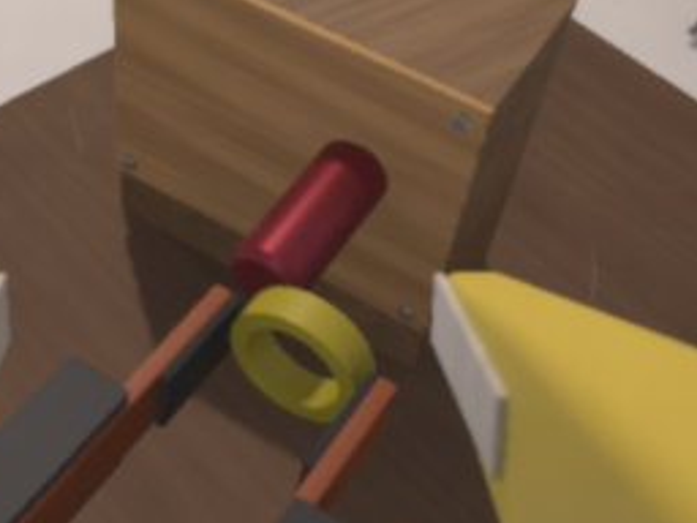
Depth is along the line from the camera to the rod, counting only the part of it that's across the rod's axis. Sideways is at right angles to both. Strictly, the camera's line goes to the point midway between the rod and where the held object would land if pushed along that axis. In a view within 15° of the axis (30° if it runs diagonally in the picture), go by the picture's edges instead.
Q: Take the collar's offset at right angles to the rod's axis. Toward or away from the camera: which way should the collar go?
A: Toward the camera

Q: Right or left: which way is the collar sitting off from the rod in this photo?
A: right

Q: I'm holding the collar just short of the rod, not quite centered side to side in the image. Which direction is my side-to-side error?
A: Rightward.
